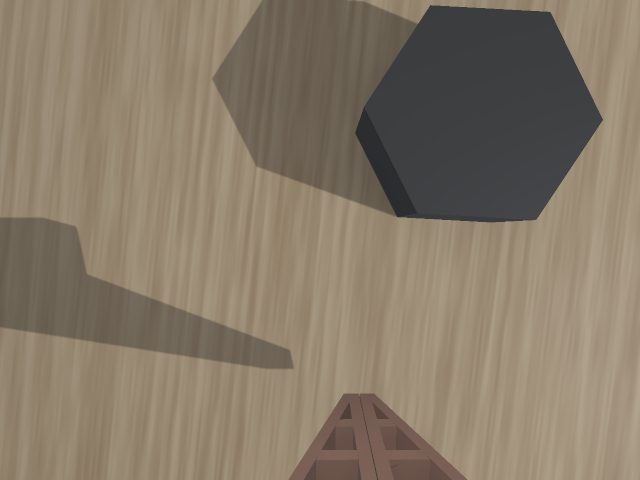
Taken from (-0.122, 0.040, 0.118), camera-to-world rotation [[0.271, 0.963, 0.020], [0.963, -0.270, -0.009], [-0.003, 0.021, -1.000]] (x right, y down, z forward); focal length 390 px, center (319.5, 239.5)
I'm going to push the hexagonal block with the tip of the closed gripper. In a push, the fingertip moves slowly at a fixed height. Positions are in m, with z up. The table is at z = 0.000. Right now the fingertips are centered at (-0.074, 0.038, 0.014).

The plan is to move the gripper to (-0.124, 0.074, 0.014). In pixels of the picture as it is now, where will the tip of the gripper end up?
(442, 189)

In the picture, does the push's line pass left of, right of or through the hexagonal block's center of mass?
Through it

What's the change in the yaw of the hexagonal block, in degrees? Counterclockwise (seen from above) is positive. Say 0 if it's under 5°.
0

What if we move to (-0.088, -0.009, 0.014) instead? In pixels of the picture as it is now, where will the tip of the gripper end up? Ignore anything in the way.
(178, 400)

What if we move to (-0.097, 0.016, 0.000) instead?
(266, 330)

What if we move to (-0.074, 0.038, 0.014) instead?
(360, 402)

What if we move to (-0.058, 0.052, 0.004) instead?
(416, 425)
